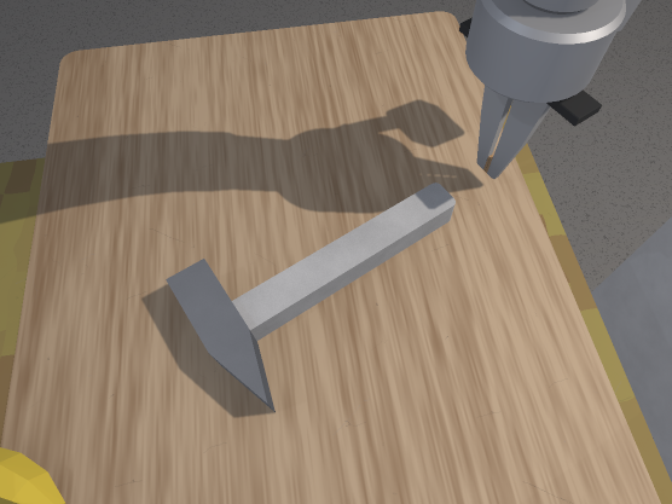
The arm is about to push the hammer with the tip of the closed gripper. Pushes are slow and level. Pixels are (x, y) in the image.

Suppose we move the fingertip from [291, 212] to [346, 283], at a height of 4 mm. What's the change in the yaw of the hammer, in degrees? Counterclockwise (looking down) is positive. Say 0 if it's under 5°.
-24
